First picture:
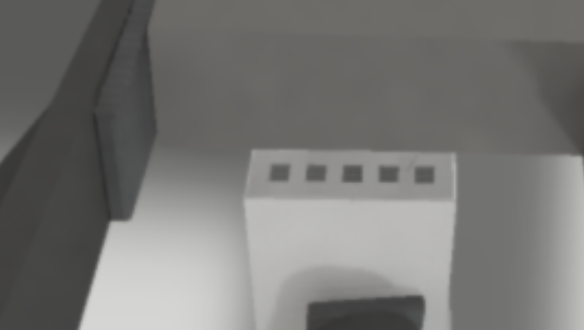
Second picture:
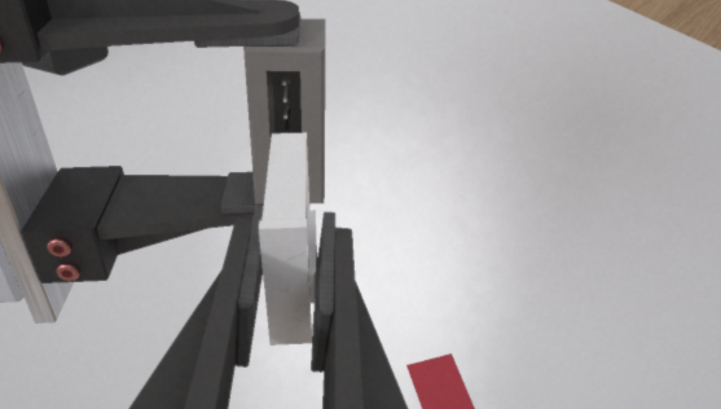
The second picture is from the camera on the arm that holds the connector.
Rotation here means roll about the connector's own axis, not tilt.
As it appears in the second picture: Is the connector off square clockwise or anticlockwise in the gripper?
Anticlockwise
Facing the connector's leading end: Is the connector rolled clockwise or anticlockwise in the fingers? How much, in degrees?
Clockwise, 7°
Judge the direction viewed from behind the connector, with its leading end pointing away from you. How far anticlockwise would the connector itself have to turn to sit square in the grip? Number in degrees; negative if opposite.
-7
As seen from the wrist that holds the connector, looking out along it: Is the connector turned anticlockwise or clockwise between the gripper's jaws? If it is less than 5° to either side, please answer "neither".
Anticlockwise
